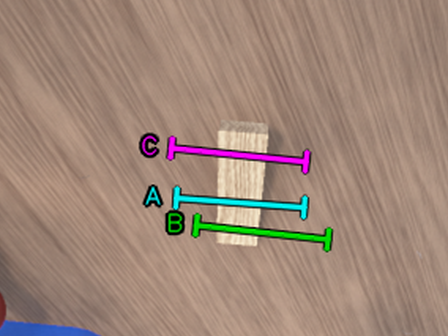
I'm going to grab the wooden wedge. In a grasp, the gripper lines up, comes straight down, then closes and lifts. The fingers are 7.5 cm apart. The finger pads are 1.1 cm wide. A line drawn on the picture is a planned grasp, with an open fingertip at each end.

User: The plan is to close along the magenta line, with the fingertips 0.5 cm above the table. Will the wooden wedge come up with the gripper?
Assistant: Yes.
